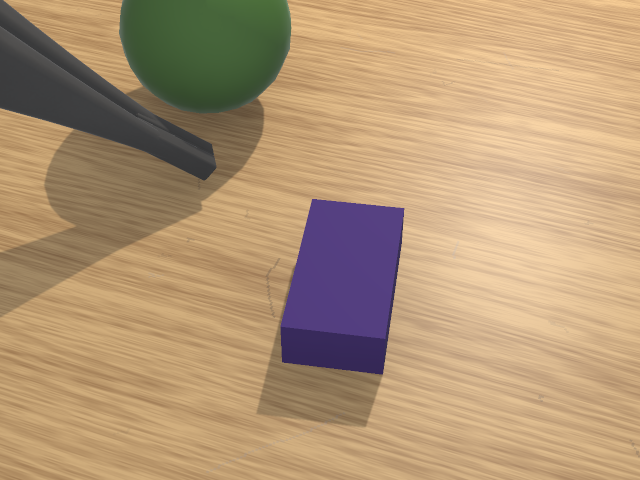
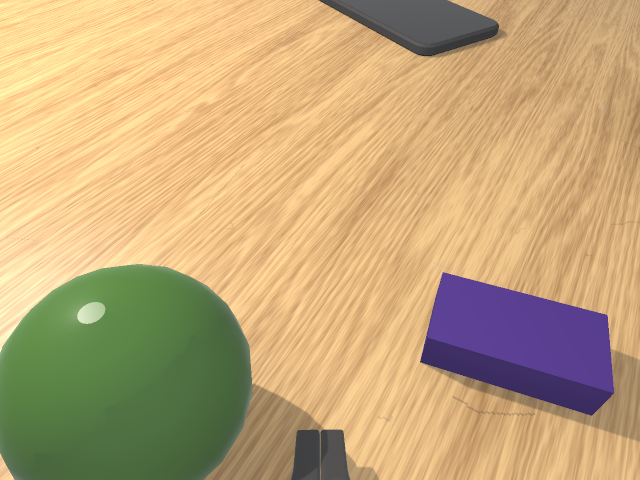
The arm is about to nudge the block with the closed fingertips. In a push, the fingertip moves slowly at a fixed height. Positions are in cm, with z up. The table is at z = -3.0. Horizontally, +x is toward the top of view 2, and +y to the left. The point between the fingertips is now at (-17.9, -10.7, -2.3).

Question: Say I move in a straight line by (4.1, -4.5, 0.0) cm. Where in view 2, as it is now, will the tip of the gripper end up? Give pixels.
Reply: (452, 316)

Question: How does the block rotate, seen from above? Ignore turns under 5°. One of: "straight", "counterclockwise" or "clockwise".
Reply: clockwise

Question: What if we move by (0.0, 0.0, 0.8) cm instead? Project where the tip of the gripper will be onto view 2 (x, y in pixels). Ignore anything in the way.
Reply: (320, 428)
